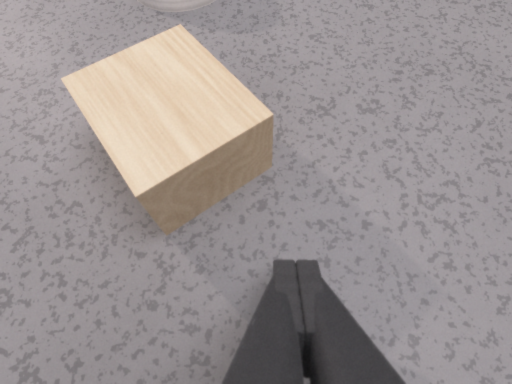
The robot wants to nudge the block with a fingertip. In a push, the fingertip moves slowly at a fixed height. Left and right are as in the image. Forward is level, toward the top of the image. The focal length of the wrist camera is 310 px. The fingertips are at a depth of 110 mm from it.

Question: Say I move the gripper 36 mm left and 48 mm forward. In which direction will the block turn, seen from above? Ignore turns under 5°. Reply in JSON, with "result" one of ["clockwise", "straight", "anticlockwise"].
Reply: {"result": "straight"}

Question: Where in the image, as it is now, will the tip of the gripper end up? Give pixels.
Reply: (205, 168)

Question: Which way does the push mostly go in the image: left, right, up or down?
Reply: up

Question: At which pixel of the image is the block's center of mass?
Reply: (173, 125)

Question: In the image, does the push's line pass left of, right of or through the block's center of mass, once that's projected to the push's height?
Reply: Through it
